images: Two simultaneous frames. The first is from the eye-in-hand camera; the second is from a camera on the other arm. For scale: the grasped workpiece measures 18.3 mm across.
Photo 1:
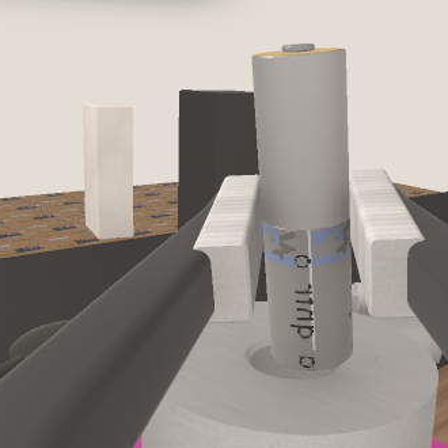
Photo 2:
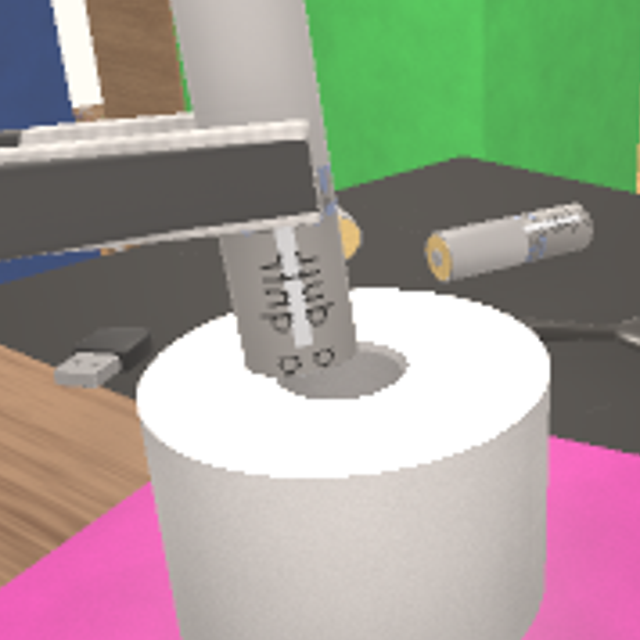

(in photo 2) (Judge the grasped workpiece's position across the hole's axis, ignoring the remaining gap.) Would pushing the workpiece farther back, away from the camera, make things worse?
No
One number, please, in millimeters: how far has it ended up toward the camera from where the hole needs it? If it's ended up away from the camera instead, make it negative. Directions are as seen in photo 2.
+3.6 mm
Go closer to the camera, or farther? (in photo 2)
Farther.
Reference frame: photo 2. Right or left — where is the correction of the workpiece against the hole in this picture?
Right
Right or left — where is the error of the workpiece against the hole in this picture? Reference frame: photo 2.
Left
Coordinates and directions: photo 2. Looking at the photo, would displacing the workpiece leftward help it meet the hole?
No
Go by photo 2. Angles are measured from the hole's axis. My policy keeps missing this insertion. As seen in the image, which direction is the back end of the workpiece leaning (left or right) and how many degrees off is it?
Left, 4 degrees
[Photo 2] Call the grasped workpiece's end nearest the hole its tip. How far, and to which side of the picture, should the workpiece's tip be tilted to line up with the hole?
4° to the left
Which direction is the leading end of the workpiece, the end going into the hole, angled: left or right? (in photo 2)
right
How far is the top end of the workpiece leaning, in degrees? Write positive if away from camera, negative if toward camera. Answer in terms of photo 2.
+6°
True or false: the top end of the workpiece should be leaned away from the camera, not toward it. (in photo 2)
False
